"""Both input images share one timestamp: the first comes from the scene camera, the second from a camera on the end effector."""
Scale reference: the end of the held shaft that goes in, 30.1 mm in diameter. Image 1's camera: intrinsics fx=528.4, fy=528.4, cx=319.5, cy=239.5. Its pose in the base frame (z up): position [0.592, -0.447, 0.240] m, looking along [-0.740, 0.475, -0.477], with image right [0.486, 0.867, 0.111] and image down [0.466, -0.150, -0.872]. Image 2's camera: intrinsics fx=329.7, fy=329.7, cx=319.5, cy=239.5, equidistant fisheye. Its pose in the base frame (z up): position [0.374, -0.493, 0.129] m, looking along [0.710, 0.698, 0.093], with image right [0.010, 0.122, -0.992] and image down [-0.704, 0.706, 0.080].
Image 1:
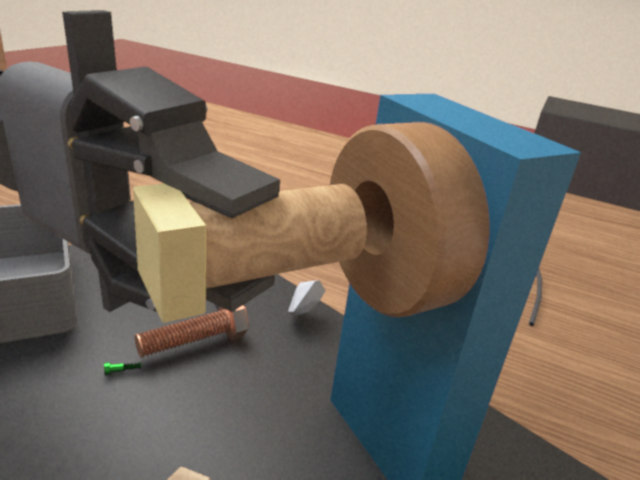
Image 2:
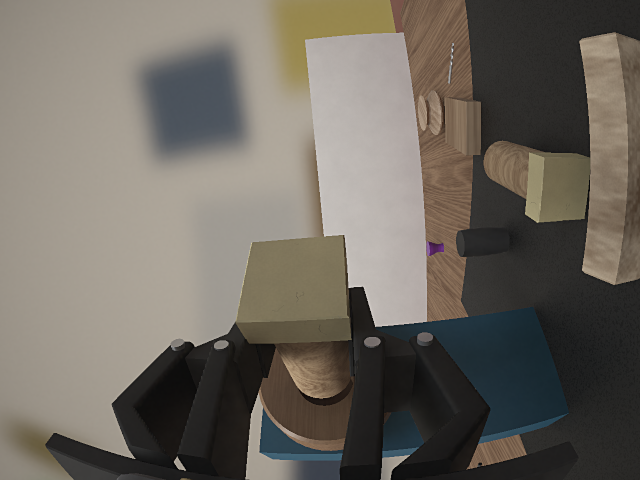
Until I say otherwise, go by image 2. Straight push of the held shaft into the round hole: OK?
Yes. It's lined up and straight, so slide it straight in.
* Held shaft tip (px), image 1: [344, 221]
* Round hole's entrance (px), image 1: [371, 217]
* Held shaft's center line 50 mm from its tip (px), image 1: [224, 241]
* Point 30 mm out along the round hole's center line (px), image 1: [306, 228]
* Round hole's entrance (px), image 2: [325, 379]
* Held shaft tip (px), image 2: [322, 370]
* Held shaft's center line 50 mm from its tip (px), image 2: [306, 319]
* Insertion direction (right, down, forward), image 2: [0.12, 0.71, 0.70]
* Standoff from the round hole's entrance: 0.0126 m
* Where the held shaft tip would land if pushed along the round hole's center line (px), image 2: [325, 379]
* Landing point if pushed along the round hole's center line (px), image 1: [371, 217]
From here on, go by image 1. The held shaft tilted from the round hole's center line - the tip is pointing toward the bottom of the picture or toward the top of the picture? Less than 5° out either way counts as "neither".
neither
